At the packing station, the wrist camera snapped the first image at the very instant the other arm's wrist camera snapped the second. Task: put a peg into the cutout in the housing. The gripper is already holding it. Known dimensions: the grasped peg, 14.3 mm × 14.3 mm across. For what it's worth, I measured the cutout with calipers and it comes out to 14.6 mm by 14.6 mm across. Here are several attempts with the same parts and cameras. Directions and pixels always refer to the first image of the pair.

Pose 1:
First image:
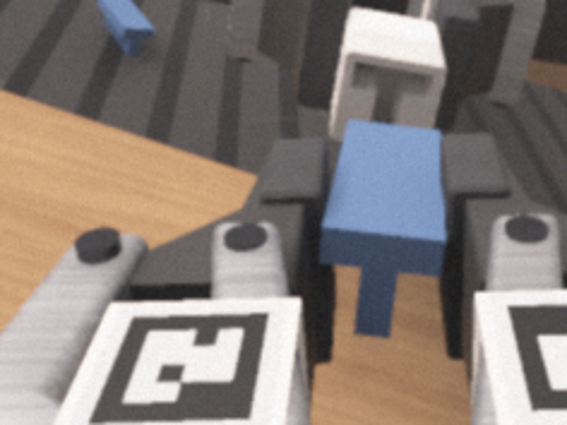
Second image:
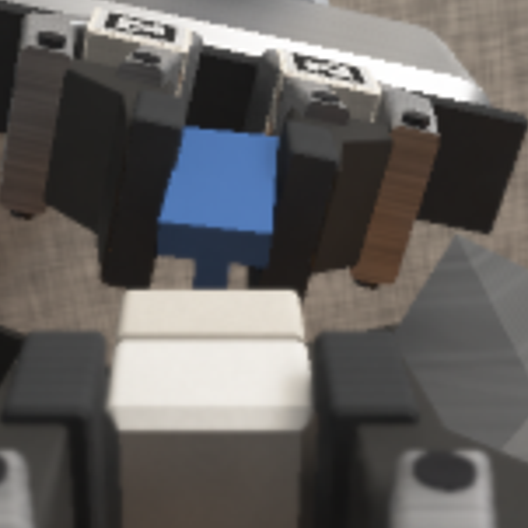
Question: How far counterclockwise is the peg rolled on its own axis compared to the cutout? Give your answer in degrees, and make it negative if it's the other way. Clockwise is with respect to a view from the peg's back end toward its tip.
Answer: 5
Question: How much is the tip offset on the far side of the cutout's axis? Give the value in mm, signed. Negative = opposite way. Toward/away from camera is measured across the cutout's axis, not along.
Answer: 0.0
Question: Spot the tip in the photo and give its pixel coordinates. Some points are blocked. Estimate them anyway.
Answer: x=389, y=166
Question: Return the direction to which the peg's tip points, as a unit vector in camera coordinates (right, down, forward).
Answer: [0.04, -0.34, 0.94]

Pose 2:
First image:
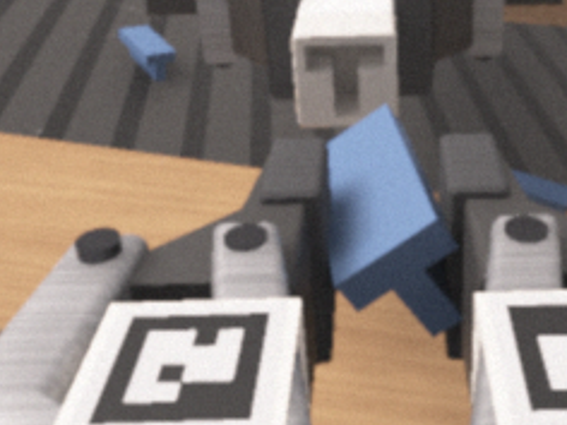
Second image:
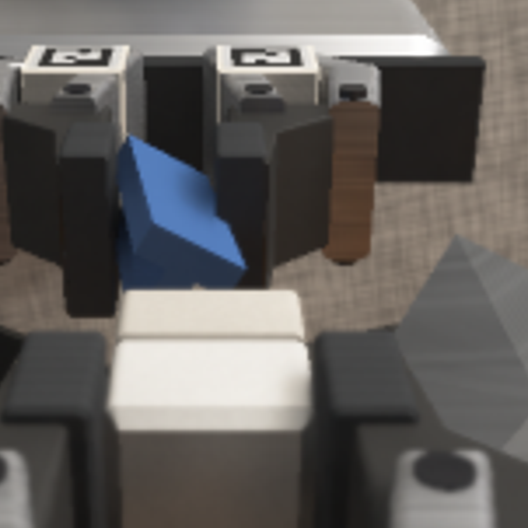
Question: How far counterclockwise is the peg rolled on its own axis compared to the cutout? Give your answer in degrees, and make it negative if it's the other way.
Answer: 32
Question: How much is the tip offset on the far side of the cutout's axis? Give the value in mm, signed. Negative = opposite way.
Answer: 2.3
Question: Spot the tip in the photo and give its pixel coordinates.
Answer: x=373, y=162
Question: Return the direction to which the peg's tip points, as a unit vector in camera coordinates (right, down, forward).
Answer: [-0.17, -0.39, 0.90]

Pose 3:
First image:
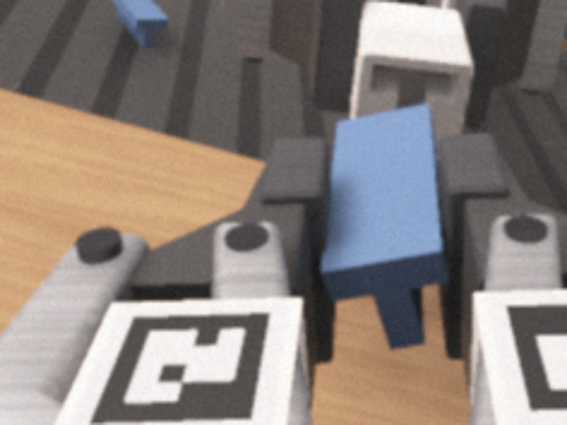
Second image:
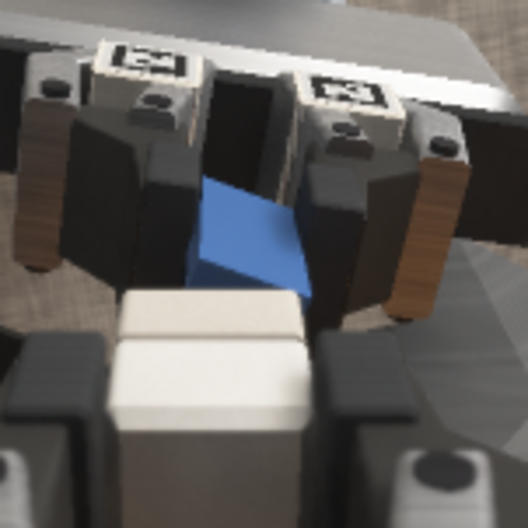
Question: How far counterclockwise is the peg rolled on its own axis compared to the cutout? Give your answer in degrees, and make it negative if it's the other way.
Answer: 21
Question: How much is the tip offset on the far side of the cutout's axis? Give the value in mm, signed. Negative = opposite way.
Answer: 1.2
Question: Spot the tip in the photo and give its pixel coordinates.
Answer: x=393, y=151
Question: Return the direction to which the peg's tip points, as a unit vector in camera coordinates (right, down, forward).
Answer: [0.00, -0.49, 0.87]
